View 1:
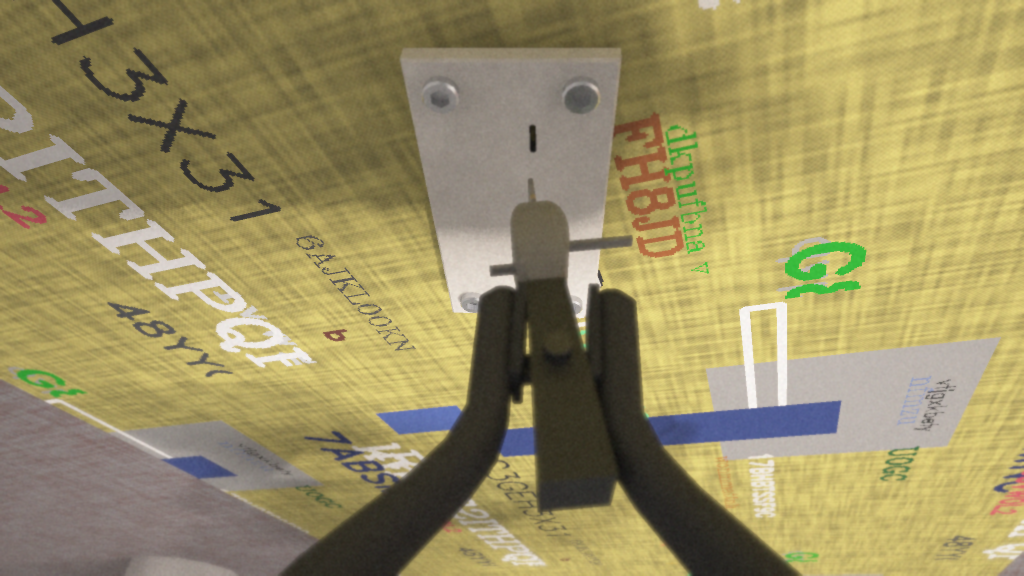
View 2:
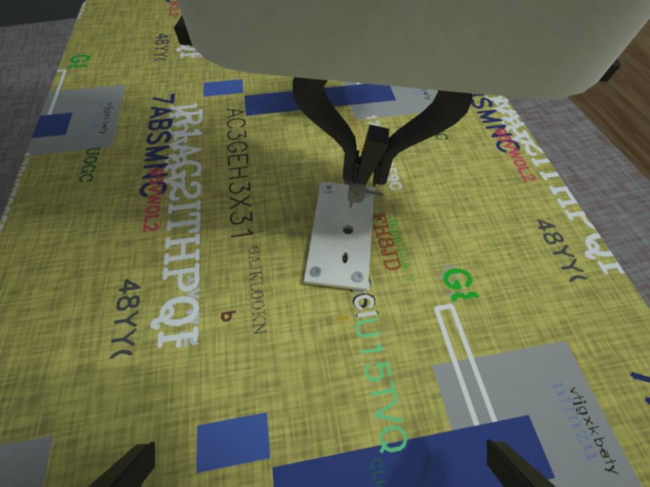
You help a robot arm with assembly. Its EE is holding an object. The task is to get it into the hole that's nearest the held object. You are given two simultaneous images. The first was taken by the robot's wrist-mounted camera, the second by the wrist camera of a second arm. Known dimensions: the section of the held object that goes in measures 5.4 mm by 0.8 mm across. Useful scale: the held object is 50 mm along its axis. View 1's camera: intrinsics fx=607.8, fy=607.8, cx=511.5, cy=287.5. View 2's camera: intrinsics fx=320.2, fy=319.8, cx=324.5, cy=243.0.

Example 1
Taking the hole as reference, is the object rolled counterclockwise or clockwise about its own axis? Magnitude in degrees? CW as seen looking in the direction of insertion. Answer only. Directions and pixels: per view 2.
0 deg
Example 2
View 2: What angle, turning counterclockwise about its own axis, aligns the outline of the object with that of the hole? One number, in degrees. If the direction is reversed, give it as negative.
0
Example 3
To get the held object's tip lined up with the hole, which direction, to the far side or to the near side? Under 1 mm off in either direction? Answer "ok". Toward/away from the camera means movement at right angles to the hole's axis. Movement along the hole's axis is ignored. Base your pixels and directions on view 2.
far side
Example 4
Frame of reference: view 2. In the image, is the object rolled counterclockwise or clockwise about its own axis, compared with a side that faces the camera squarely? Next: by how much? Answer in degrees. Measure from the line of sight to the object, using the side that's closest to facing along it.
Hard to tell from this view: somewhere between 7 deg clockwise and 24 deg counterclockwise. A closer look or another angle would help.
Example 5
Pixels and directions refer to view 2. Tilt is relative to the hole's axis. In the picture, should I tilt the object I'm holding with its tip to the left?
No
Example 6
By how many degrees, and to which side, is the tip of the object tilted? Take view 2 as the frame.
9° to the left
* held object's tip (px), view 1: (530, 190)
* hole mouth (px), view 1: (532, 138)
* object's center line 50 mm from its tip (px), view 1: (575, 494)
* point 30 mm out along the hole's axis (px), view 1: (522, 284)
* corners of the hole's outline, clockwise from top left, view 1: (529, 124), (536, 124), (536, 152), (529, 152)
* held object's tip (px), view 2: (350, 203)
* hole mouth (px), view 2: (350, 204)
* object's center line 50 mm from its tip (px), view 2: (378, 134)
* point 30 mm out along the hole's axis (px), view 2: (355, 168)
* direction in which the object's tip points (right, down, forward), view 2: [-0.16, 0.47, 0.87]
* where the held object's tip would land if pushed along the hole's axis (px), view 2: (349, 211)
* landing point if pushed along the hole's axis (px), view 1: (532, 162)
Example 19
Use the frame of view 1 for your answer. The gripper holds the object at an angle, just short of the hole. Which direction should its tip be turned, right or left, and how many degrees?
Right, 9 degrees
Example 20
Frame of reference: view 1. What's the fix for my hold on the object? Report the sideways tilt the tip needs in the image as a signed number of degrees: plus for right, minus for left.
9°
